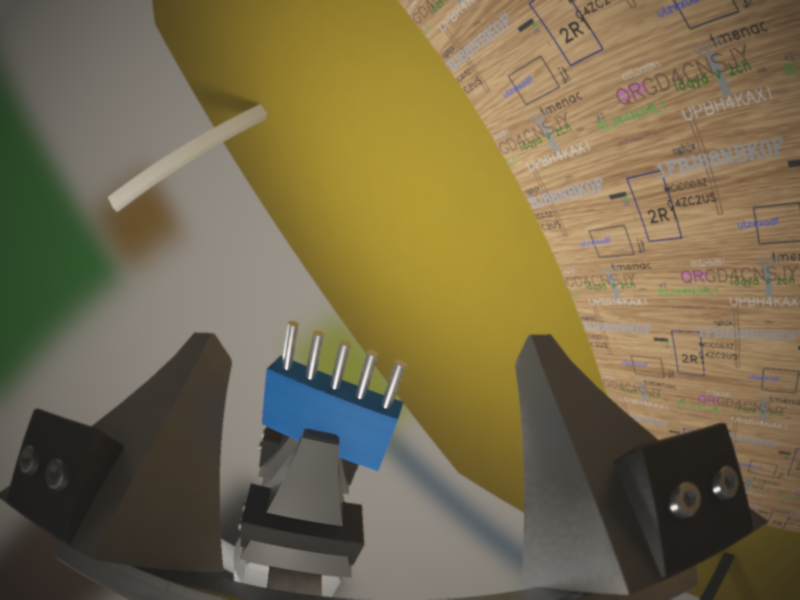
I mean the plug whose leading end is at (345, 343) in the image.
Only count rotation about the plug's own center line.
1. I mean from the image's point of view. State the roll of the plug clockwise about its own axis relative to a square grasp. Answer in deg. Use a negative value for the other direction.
17

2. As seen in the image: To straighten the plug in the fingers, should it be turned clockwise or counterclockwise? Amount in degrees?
17 degrees counterclockwise

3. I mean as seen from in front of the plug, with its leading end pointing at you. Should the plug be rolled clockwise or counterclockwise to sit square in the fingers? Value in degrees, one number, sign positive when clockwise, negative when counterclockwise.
-17
